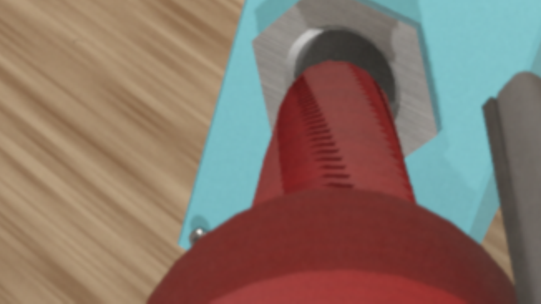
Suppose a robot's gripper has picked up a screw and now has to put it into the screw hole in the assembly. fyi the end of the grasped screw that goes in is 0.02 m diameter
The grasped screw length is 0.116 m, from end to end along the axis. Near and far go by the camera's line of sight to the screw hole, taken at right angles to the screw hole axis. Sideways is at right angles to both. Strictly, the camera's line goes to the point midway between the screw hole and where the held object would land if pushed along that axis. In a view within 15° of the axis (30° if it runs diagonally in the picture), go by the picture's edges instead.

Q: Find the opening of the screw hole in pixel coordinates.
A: [340, 86]
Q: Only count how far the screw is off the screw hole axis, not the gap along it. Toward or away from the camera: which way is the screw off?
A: Away from the camera
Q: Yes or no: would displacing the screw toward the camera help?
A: Yes
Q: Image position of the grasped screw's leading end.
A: [334, 117]
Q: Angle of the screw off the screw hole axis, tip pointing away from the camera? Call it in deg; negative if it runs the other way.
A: +27
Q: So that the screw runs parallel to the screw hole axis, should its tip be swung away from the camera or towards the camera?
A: Towards
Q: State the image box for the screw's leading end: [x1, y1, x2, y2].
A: [283, 64, 386, 170]
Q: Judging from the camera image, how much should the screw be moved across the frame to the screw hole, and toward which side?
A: 3 mm toward the left
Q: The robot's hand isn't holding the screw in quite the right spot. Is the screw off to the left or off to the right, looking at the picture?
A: It's off to the right.
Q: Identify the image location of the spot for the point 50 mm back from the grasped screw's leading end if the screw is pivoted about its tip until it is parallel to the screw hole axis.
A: [170, 288]
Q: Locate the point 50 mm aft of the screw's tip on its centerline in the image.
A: [334, 205]
